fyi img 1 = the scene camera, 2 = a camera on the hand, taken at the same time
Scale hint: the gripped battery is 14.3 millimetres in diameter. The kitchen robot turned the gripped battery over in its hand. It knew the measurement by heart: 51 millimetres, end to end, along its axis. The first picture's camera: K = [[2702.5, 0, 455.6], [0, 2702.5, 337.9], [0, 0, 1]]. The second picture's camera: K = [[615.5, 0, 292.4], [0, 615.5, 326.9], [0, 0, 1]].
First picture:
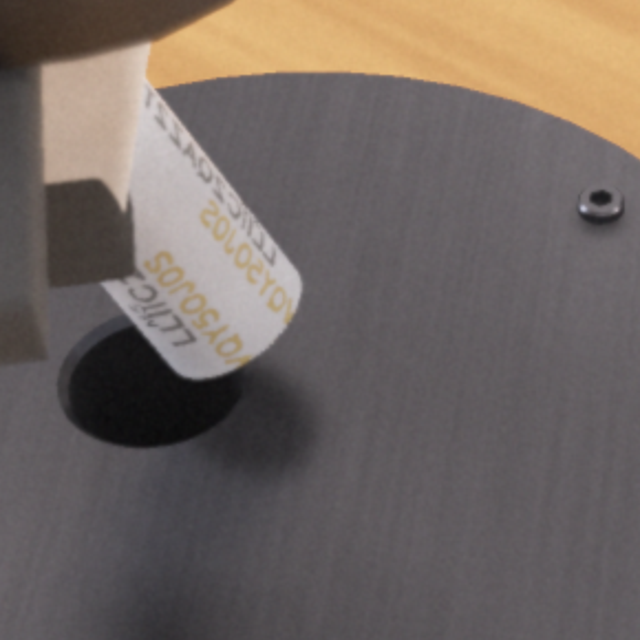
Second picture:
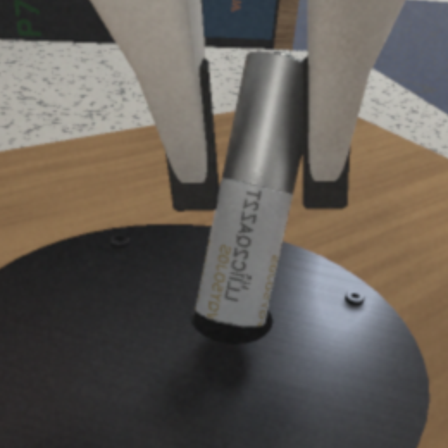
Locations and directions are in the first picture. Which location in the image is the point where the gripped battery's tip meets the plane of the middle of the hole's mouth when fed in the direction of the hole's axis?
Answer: [244, 368]

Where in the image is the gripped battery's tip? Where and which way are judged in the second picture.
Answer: [229, 317]

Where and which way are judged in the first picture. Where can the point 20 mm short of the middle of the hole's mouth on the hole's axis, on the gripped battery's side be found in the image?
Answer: [124, 217]

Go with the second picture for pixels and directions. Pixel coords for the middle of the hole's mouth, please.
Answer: [231, 317]

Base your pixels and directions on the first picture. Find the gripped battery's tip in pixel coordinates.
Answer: [236, 321]

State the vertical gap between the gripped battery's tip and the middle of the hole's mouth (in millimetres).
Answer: 6.2 mm

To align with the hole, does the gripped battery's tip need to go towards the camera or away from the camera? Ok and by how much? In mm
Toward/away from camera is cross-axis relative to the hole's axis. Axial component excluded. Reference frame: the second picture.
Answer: Away, 8.3 mm

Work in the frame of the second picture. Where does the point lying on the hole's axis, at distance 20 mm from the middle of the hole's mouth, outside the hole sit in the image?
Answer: [240, 238]

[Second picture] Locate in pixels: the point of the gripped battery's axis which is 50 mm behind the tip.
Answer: [283, 62]

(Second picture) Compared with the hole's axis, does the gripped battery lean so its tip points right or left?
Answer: Left

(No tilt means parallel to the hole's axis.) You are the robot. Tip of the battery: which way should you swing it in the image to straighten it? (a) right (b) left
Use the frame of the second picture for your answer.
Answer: a

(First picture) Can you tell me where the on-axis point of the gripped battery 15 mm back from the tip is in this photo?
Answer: [145, 209]

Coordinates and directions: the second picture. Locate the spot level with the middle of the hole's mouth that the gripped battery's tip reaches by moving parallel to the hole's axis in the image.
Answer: [227, 341]

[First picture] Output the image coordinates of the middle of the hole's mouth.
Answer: [155, 375]

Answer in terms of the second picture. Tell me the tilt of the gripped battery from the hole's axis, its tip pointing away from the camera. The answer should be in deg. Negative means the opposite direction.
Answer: -25.6
